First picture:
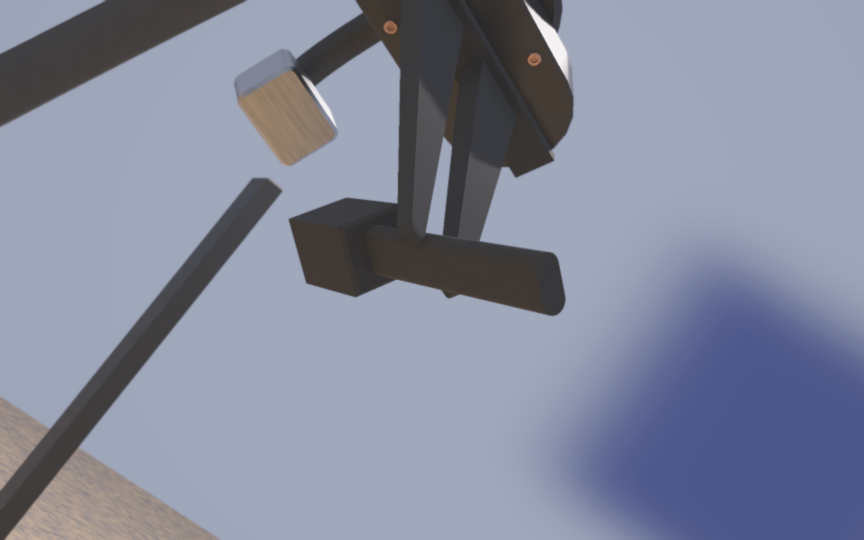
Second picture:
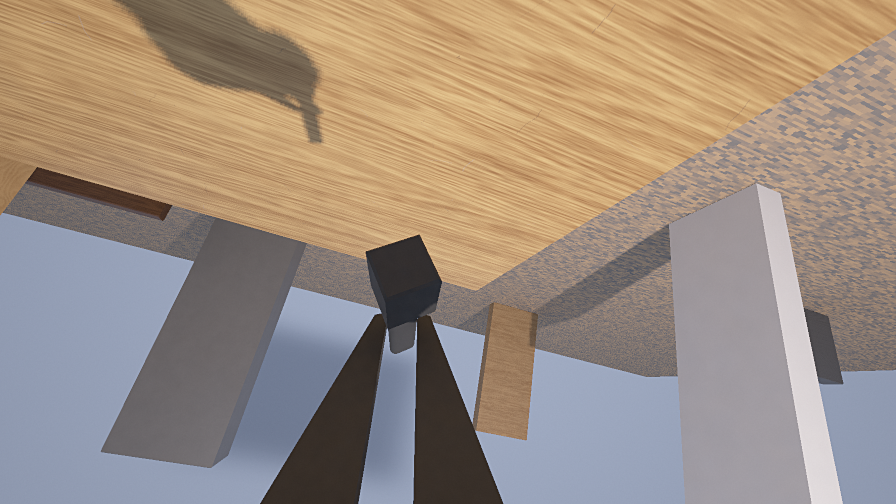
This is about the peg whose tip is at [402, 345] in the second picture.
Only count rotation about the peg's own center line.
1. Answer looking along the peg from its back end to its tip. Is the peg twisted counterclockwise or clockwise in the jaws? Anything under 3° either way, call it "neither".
counterclockwise

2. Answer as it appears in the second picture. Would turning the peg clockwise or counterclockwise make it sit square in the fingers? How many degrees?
24° clockwise

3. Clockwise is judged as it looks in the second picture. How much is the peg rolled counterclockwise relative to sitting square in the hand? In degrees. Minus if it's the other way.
+24

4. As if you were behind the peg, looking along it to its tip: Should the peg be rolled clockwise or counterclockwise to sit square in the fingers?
clockwise
